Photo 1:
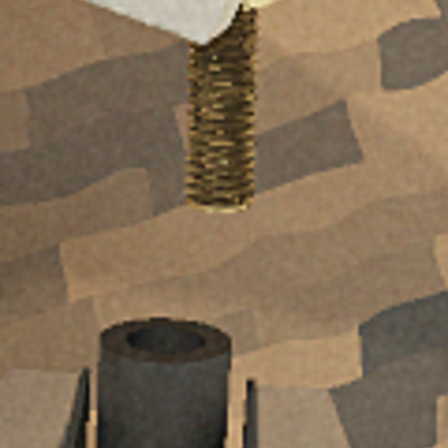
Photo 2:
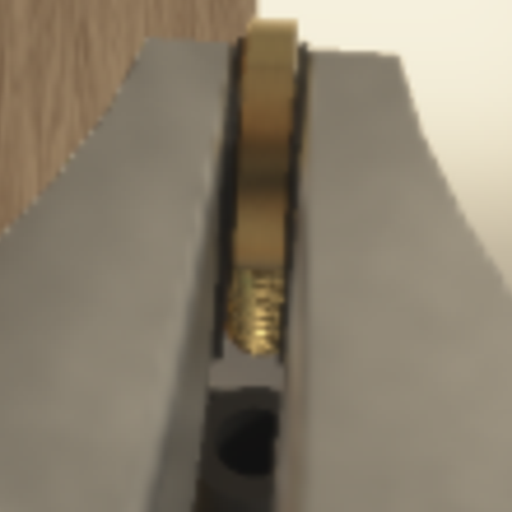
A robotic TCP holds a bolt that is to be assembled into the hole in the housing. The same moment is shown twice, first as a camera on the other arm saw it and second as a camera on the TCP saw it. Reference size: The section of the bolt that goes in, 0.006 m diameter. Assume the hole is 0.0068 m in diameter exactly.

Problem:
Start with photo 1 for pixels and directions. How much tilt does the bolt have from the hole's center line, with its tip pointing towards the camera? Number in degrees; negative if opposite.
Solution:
0
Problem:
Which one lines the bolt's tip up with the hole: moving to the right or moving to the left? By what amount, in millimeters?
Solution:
4.1 mm left
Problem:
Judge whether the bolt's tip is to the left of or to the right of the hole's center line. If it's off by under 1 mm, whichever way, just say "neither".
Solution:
right
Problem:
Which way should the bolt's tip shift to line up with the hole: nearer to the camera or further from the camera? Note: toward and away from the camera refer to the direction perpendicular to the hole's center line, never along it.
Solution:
nearer
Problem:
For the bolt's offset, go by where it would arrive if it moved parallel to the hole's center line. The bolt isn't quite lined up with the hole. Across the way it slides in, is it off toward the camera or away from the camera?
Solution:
away
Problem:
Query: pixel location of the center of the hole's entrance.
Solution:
(165, 340)
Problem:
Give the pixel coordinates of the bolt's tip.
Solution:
(219, 203)
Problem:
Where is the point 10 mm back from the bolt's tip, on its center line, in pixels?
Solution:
(222, 85)
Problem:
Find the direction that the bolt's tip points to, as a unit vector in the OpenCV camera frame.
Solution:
[0.00, 0.98, 0.19]
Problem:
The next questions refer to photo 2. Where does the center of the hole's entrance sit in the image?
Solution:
(254, 442)
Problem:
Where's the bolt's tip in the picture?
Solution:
(261, 327)
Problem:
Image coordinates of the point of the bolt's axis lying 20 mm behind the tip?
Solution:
(265, 187)
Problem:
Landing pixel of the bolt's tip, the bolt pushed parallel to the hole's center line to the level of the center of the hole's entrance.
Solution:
(258, 401)
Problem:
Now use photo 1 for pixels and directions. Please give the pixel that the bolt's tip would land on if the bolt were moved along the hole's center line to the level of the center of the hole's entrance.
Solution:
(213, 339)
